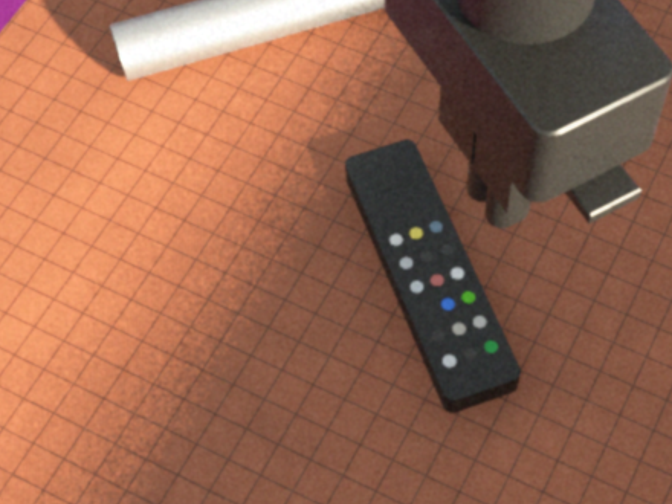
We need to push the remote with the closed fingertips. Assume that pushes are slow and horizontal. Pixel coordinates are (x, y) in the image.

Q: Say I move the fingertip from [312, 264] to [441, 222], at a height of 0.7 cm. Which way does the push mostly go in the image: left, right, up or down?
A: right

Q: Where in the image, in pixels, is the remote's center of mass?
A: [428, 270]

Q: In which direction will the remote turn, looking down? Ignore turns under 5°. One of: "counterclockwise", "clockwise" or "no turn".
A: clockwise
